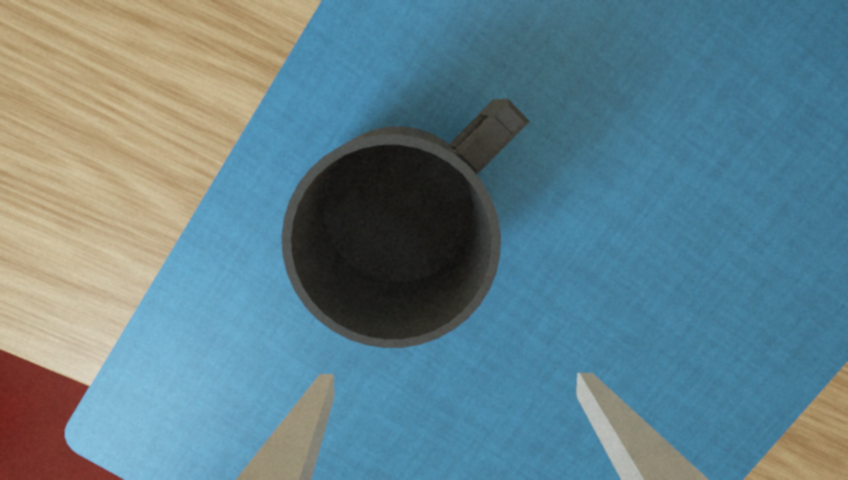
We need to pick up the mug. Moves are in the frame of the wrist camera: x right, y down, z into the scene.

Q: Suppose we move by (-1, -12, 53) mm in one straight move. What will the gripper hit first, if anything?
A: Nothing
